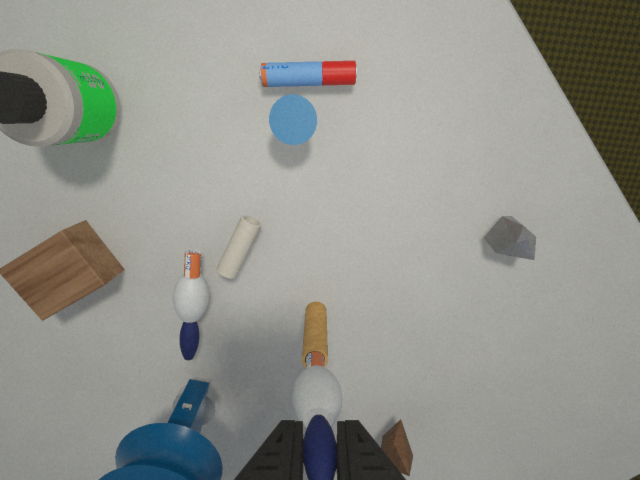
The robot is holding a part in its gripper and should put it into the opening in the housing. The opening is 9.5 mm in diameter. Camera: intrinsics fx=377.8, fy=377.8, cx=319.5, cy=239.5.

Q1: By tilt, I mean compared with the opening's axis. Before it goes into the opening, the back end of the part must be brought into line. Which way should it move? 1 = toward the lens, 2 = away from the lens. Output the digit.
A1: 2
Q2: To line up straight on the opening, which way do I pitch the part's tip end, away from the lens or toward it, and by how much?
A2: Toward the lens, 4°
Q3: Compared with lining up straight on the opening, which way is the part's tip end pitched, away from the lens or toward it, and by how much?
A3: Away from the lens, 4°
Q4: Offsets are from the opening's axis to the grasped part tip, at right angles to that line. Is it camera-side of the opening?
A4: Yes.
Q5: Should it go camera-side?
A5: No.
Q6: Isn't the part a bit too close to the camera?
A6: Yes
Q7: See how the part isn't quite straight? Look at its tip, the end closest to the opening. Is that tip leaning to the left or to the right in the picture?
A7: Left
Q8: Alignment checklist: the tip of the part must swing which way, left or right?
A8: right
